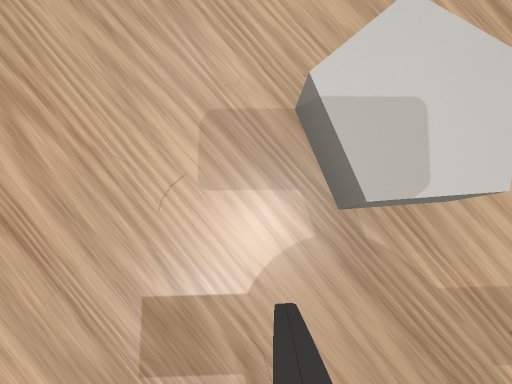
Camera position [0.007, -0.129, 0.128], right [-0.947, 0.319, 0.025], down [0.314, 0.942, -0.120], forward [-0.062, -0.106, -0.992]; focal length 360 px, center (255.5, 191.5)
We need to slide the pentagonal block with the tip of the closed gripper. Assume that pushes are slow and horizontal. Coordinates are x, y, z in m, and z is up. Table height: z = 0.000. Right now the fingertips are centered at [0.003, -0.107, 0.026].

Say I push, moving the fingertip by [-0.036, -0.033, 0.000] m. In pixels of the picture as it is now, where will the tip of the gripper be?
[362, 158]

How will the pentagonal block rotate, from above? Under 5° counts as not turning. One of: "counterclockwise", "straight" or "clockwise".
straight
